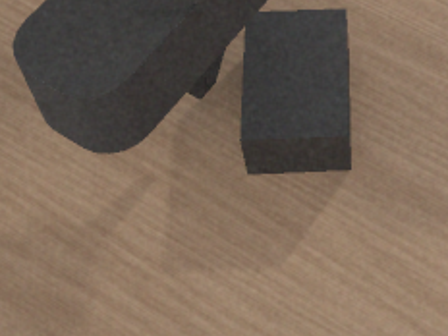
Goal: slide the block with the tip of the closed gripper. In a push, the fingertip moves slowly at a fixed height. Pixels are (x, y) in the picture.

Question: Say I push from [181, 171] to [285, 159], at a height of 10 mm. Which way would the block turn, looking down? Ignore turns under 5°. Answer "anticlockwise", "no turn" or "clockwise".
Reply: anticlockwise
